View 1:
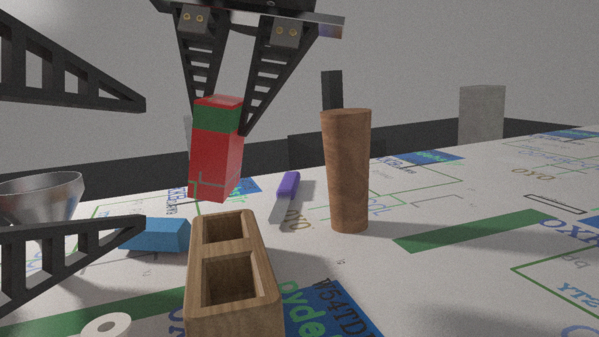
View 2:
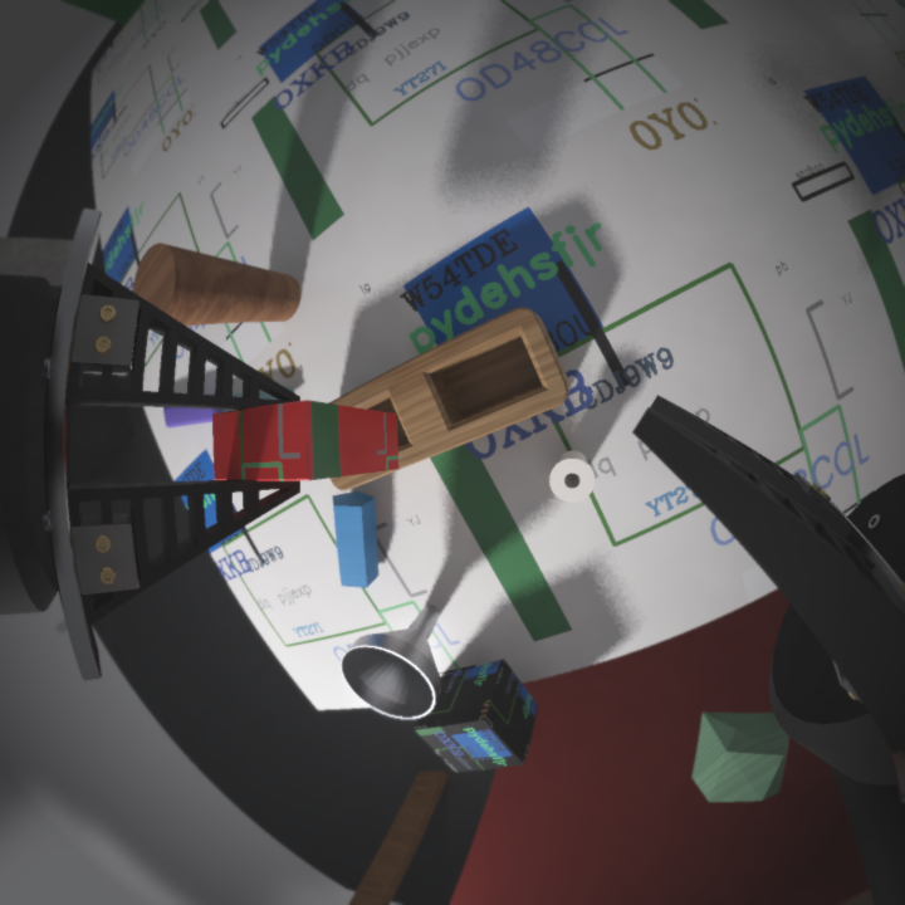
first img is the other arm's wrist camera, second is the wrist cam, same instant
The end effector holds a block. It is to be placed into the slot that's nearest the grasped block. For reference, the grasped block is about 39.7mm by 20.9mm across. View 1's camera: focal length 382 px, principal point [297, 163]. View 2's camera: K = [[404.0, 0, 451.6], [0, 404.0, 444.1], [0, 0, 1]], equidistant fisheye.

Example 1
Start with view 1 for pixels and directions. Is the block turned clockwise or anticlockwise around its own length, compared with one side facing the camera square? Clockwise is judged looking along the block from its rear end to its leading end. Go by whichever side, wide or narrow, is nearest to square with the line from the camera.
clockwise

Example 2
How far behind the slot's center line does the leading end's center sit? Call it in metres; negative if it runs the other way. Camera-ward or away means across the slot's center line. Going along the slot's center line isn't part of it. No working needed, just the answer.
-0.0146

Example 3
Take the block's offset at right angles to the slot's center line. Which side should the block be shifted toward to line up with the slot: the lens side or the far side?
the far side

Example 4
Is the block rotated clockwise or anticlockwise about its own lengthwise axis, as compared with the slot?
clockwise

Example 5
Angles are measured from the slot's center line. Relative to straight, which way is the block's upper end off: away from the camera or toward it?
Its upper end is off toward the camera.

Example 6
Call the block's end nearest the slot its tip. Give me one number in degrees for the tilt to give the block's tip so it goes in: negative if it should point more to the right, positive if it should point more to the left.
-11°

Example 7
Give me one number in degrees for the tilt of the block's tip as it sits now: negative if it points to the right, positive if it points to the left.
+11°

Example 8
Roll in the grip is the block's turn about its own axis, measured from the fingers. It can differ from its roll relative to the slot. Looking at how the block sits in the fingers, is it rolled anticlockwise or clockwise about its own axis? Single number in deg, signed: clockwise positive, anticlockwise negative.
-3

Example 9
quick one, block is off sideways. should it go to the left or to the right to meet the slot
to the right

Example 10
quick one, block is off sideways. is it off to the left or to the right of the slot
to the left
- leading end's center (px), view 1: [215, 189]
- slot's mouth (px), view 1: [224, 226]
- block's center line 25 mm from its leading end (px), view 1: [219, 150]
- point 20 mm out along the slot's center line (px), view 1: [221, 197]
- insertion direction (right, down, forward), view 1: [0.07, 0.97, 0.24]
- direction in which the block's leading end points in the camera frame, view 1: [-0.15, 0.95, 0.27]
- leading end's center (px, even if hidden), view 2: [353, 444]
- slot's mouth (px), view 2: [360, 435]
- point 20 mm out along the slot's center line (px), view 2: [338, 444]
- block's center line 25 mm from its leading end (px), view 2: [316, 444]
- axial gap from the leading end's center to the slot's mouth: 0.0307 m
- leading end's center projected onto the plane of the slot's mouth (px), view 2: [387, 430]
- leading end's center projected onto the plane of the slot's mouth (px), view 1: [221, 235]
